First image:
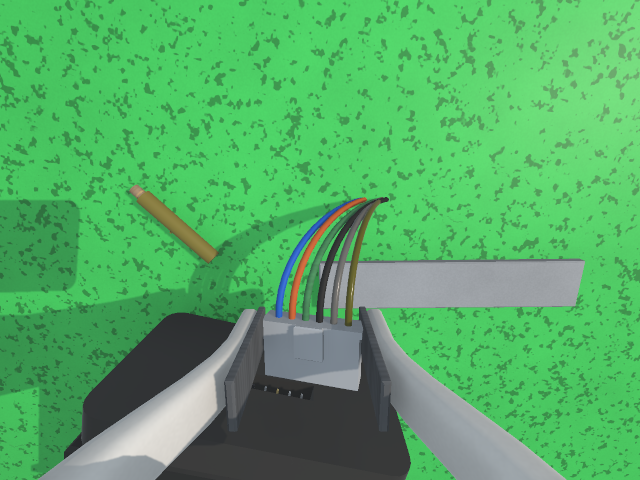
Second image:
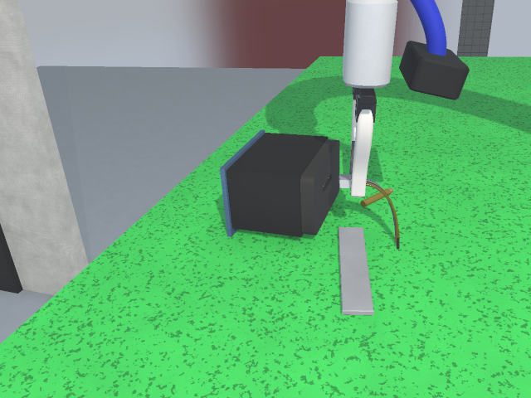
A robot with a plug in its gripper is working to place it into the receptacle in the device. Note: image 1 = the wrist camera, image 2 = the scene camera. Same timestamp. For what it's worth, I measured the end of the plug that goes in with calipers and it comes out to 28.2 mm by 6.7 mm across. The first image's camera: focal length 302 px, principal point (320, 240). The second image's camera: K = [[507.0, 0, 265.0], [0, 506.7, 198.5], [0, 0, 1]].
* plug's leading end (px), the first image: (312, 376)
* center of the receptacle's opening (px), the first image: (272, 384)
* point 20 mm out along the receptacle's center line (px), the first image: (284, 333)
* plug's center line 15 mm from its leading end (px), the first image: (312, 331)
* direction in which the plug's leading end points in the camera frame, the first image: [0.00, 0.98, 0.21]
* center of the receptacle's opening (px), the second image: (327, 182)
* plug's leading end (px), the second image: (339, 180)
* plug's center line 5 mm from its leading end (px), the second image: (345, 180)
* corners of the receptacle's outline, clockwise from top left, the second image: (331, 172), (331, 179), (323, 193), (323, 186)
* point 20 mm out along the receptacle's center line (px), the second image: (350, 184)
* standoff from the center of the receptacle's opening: 13.2 mm
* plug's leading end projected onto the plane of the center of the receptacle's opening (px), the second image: (324, 179)
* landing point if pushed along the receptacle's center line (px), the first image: (303, 411)
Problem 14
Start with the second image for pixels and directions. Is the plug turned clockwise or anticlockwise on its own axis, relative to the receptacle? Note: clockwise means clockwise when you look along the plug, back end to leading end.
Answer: clockwise
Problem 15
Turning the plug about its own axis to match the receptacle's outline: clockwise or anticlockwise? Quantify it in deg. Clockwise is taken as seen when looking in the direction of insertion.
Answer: anticlockwise, 15 deg
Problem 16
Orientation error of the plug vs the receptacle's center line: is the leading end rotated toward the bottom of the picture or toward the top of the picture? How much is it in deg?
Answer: down, 3 deg
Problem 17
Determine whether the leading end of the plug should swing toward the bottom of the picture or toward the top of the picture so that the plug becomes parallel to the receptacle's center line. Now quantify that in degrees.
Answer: up, 3 deg
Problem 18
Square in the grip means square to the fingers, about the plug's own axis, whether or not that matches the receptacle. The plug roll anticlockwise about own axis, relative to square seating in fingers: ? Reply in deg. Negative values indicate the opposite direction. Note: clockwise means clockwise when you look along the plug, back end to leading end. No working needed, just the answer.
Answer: -15
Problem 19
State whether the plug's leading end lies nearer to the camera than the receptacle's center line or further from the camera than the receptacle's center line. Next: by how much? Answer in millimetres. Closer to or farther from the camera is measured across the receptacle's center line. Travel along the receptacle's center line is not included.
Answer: nearer, 13.6 mm
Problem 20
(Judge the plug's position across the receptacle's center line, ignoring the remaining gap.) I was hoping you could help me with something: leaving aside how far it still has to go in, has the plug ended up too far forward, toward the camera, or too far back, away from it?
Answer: forward
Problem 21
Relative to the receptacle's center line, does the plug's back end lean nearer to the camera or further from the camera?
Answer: further
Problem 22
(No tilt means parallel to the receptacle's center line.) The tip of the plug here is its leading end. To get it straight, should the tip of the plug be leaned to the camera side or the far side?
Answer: Lean it 13° to the far side.
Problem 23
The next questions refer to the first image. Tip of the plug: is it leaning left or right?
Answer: Right.
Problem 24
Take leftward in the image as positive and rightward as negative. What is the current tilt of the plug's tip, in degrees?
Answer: -14°
